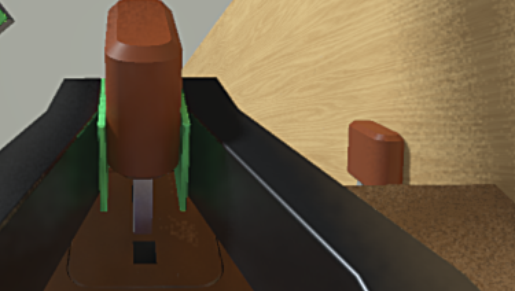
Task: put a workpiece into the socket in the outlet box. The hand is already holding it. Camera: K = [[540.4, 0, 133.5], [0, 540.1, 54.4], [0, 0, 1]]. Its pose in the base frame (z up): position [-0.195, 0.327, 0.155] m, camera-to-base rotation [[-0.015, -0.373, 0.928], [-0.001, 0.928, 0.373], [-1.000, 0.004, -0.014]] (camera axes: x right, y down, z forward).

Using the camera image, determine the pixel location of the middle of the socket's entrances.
[143, 220]
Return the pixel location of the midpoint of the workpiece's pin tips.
[140, 196]
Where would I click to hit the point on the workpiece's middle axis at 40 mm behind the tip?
[141, 42]
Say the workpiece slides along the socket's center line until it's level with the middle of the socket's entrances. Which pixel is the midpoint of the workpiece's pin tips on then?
[140, 220]
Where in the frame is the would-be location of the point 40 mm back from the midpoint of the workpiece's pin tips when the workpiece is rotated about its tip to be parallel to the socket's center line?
[141, 43]
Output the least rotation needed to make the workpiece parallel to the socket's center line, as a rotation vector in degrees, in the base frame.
[0, 0, 0]
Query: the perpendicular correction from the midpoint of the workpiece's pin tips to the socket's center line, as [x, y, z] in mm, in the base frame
[0.0, 0.0, -0.6]
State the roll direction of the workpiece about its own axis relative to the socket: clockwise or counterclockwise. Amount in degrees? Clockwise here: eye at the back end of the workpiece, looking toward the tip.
0°
